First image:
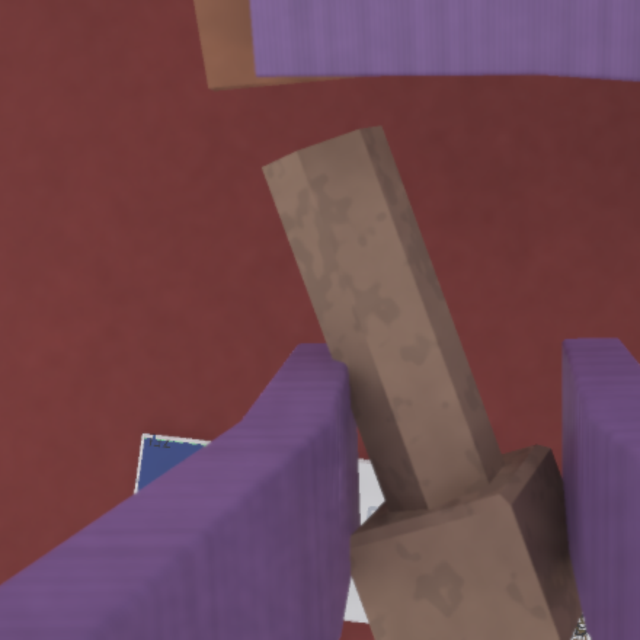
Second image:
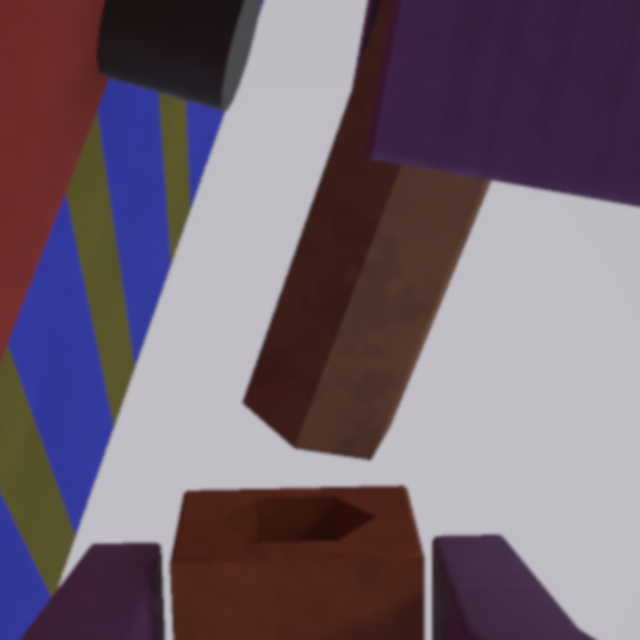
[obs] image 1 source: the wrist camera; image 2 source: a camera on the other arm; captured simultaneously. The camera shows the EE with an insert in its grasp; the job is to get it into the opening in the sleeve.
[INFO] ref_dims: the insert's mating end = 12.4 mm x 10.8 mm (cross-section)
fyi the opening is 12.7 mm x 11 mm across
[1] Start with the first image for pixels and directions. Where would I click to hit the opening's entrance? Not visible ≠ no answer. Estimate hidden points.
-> [312, 58]

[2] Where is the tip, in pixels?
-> [322, 146]

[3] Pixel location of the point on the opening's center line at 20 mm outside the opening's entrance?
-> [338, 249]

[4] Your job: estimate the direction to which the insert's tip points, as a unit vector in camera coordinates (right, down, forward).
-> [-0.34, -0.94, -0.04]

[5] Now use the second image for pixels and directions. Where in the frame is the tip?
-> [317, 415]

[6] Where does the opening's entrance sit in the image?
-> [296, 518]

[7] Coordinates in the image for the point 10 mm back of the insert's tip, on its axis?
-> [359, 304]

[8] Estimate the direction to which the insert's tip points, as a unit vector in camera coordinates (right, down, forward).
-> [-0.31, 0.81, 0.50]

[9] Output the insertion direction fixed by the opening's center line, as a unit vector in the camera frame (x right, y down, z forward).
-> [0.02, 0.96, 0.28]

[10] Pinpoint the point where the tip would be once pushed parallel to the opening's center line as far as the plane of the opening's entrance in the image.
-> [319, 517]

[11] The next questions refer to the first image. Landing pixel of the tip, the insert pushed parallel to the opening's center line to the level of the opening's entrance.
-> [310, 62]

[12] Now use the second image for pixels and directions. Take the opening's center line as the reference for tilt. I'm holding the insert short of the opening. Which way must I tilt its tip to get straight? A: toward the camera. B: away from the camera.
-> A

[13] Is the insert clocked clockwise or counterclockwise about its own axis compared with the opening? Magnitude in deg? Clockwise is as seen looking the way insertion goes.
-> 14 degrees counterclockwise

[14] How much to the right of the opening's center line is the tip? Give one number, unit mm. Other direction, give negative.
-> 2

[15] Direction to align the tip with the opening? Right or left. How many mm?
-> 2 mm left

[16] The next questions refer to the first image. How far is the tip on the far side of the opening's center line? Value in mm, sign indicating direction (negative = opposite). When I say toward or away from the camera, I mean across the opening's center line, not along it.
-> -2

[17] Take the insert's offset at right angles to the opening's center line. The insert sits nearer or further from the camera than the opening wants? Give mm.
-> Nearer, 2 mm.

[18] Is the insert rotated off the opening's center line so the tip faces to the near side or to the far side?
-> far side
